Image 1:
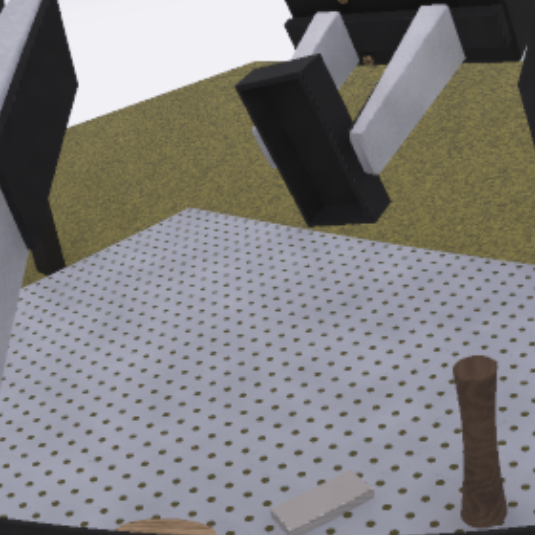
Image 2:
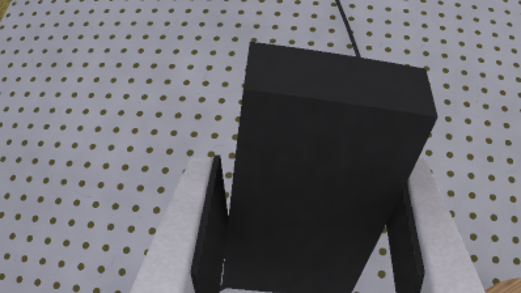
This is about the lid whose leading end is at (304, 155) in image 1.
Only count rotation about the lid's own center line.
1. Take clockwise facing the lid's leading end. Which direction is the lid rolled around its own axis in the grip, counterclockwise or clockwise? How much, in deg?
10.2° counterclockwise

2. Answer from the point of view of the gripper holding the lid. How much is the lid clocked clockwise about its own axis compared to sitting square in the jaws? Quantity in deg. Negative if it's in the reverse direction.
10.2

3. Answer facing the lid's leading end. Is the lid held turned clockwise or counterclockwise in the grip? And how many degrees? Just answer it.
10.2° counterclockwise
